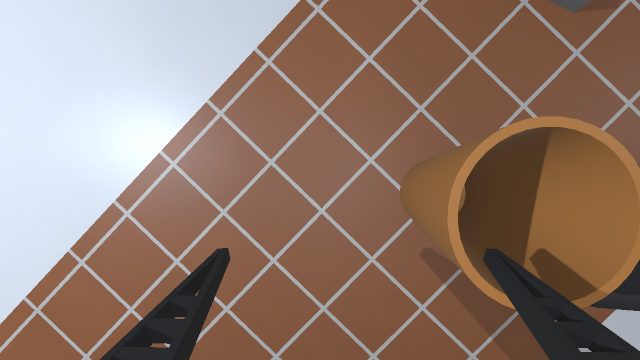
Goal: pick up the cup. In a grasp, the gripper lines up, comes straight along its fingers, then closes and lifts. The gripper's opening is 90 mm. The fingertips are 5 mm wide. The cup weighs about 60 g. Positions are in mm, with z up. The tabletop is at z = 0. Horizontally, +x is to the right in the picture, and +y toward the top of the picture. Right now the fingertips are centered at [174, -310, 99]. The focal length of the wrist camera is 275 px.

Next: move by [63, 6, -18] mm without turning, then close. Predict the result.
It's held firmly, and lifts cleanly.

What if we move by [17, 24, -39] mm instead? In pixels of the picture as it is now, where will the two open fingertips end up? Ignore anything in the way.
[289, 182] and [473, 182]

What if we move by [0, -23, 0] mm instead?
[229, 316] and [483, 318]
